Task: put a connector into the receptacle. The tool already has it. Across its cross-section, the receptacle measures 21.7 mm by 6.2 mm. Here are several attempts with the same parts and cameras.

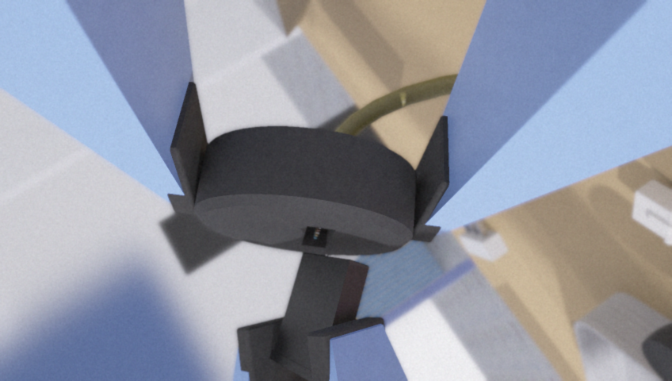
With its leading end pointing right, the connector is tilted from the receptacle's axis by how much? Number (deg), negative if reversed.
9
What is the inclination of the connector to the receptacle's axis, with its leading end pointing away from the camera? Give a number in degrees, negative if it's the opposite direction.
-5
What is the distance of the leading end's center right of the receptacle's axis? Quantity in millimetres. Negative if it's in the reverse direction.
4.5
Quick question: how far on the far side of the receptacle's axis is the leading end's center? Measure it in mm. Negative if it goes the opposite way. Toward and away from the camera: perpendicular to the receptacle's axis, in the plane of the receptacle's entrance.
0.2
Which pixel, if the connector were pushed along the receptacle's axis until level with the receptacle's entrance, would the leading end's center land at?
[336, 240]

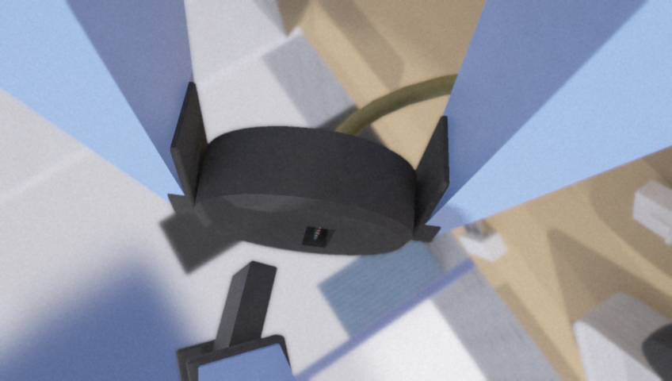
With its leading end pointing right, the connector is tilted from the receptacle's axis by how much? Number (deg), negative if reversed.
5
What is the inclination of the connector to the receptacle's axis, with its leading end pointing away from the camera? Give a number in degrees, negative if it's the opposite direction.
4
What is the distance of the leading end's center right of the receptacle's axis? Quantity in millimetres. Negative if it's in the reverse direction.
-13.0
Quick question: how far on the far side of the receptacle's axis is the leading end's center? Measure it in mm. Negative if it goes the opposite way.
-7.2
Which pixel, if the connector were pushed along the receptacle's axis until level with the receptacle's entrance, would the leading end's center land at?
[260, 223]

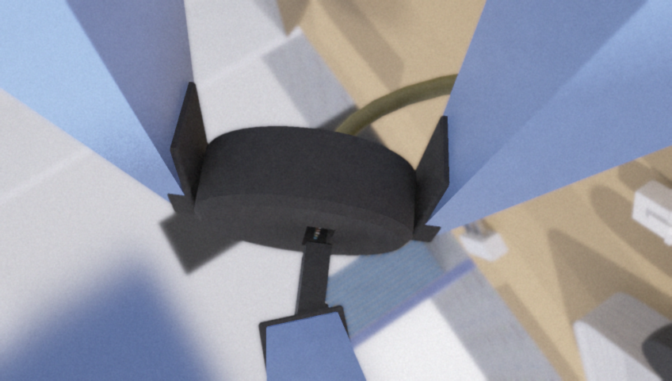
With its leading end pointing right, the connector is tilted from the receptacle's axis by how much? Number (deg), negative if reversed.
0
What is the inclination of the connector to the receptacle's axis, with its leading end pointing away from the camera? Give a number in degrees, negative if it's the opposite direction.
0
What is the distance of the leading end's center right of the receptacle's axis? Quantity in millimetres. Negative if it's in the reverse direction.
0.0
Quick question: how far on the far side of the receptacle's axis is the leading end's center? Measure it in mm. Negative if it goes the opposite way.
0.0
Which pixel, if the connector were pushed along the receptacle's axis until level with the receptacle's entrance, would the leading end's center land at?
[317, 238]
